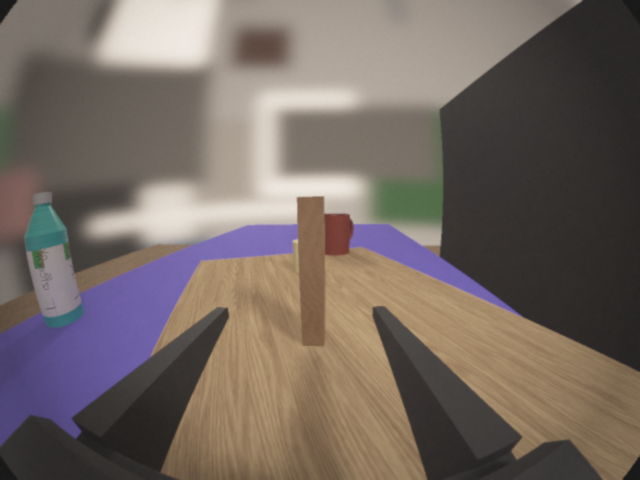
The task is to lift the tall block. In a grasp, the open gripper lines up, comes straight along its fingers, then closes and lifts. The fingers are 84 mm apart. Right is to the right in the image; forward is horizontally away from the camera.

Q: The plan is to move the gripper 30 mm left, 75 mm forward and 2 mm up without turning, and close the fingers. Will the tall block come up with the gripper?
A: No
